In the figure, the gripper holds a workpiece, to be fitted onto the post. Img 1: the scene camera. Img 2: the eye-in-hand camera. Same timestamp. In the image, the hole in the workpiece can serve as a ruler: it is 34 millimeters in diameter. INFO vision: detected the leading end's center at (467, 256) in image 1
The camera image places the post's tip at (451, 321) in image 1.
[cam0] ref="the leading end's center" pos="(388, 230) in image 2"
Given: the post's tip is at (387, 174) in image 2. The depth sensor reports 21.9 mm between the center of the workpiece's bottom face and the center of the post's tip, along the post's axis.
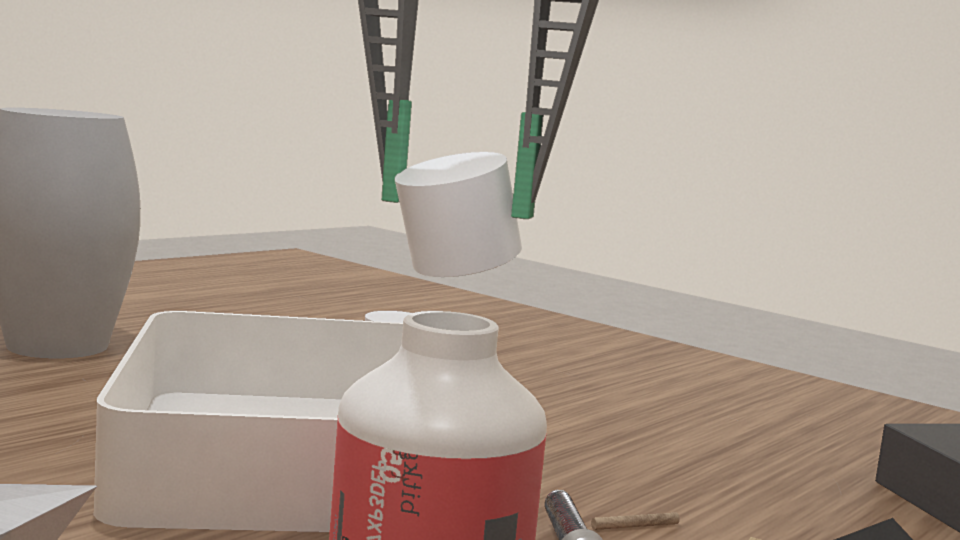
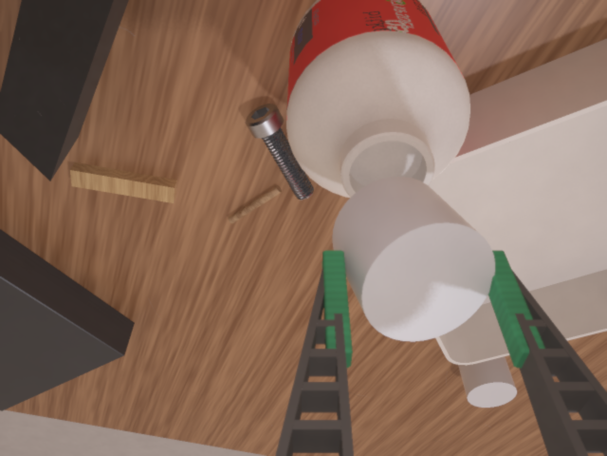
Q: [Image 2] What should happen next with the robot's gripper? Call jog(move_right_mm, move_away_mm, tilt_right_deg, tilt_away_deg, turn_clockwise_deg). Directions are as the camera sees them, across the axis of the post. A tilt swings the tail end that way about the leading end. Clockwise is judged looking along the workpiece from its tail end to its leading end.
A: jog(3.4, -6.4, -15, 10, 0)
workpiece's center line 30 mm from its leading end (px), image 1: (451, 173)
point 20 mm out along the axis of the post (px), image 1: (456, 264)
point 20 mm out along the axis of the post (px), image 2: (395, 210)
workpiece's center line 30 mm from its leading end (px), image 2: (426, 281)
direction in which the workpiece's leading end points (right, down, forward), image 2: [-0.20, -0.46, 0.86]
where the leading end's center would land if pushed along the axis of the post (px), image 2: (381, 190)
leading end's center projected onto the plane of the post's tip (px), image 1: (462, 318)
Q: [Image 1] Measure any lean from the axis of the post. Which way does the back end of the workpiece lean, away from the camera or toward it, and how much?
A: Toward the camera, 9.6 degrees.
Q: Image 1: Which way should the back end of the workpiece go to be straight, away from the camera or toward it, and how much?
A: Away from the camera, 9.6 degrees.
